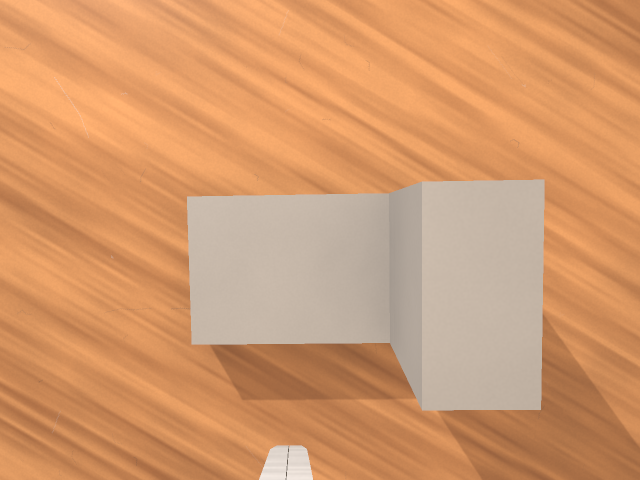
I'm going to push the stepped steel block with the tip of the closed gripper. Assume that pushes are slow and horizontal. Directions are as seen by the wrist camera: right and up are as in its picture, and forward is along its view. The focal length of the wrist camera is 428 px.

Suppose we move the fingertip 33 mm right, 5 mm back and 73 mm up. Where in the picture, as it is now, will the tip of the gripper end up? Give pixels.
(428, 152)

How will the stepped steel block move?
It slides, and turns clockwise by about 10° (seen from above).

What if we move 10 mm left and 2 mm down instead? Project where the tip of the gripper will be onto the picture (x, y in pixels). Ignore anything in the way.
(247, 461)

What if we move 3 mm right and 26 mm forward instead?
(307, 411)

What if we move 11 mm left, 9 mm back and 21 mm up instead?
(240, 381)
